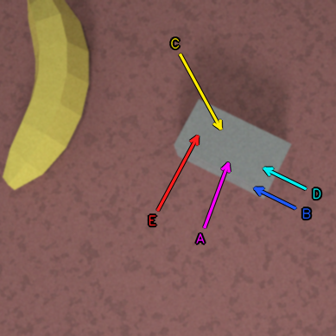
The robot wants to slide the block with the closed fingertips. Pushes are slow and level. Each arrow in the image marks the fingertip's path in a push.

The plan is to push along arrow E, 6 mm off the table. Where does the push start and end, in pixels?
From (158, 209) to (197, 136)

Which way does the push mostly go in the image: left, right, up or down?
up

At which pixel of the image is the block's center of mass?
(232, 150)

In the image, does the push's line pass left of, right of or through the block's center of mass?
Left of it

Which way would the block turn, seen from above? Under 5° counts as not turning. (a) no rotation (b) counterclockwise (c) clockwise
c
